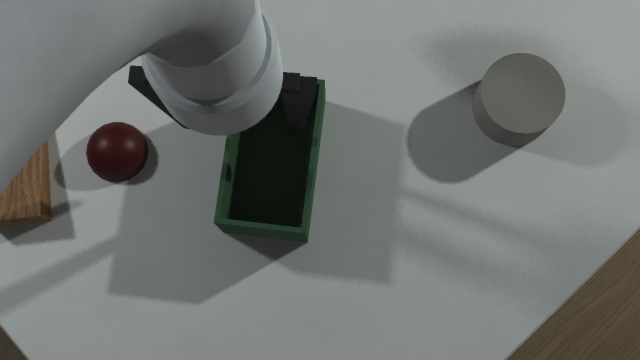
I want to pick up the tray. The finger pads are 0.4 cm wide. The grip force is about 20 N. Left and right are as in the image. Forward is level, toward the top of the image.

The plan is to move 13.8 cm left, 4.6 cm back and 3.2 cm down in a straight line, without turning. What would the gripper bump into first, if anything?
The tray
